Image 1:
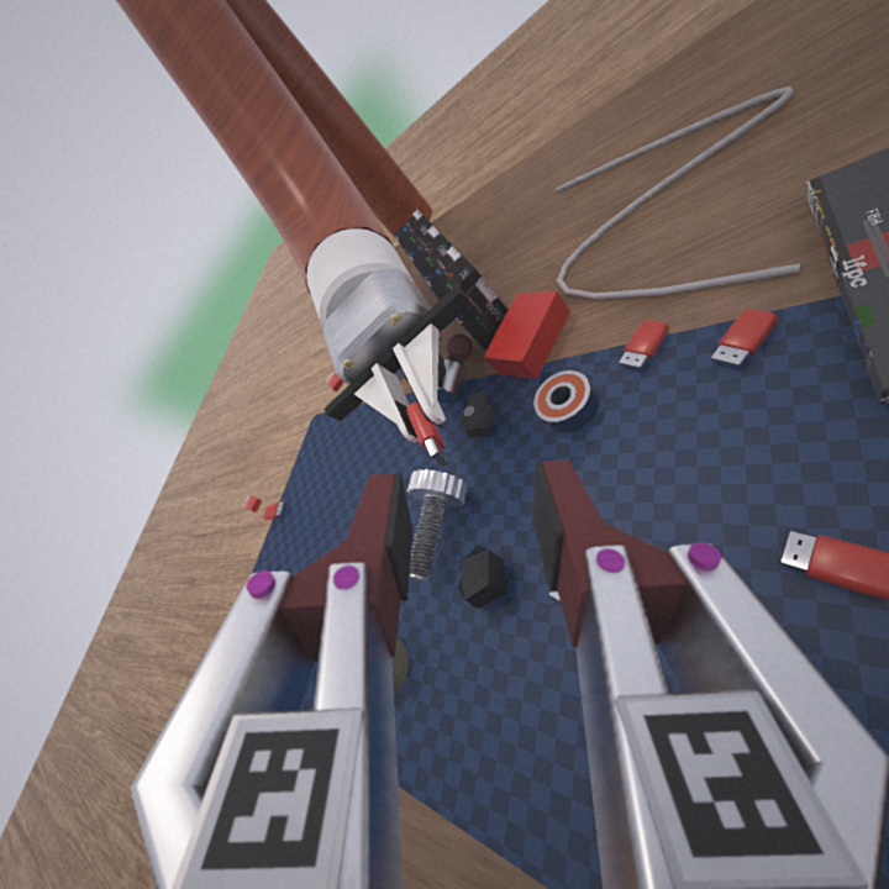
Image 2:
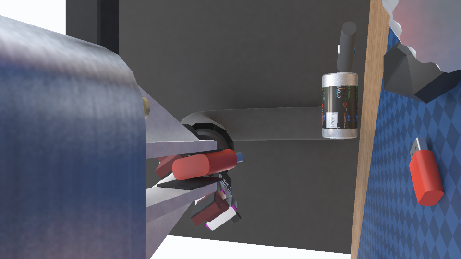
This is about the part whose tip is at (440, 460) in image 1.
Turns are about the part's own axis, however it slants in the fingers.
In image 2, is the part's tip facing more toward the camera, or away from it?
Away
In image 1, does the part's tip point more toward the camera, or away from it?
Toward
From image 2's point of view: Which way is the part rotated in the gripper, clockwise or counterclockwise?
Counterclockwise
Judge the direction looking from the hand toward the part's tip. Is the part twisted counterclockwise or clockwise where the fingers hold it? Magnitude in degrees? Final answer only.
Counterclockwise, 14°
